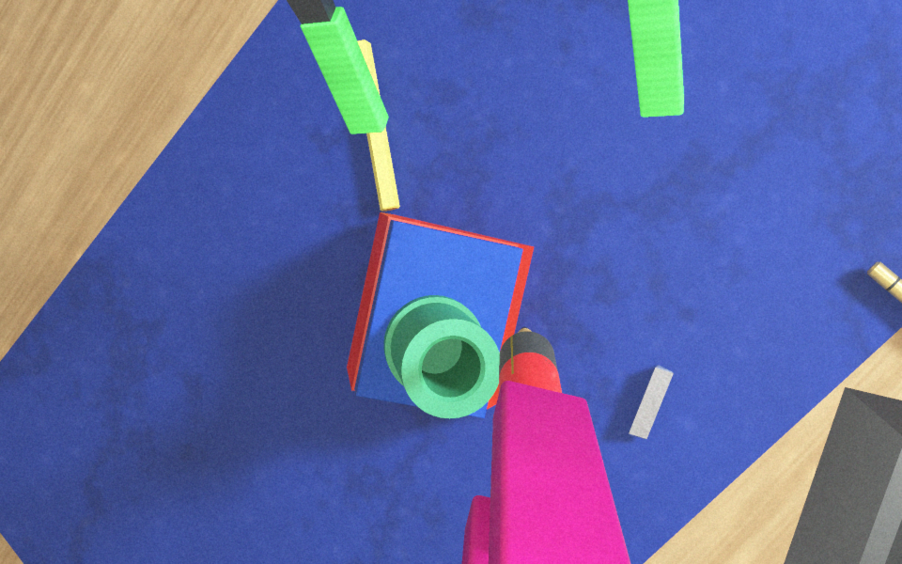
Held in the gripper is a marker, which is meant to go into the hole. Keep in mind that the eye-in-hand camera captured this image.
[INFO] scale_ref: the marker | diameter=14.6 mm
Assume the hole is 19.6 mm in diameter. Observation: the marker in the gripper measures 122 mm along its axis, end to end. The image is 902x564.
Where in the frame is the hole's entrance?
(452, 369)
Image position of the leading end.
(524, 328)
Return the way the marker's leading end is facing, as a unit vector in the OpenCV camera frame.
[0.06, -0.21, 0.98]
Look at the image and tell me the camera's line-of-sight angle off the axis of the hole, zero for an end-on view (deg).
16
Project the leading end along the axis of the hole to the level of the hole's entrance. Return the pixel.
(503, 314)
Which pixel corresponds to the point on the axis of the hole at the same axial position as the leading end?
(467, 389)
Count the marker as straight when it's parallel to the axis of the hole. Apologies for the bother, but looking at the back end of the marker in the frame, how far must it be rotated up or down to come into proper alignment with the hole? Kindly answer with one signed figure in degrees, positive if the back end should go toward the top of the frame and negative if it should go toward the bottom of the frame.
+5°
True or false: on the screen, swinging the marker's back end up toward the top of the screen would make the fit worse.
False
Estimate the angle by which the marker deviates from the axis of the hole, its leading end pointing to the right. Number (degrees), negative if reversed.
13
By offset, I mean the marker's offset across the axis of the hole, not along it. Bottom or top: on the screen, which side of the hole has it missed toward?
top
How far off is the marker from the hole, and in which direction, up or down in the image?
17.7 mm up
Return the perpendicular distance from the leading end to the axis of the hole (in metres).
0.0246
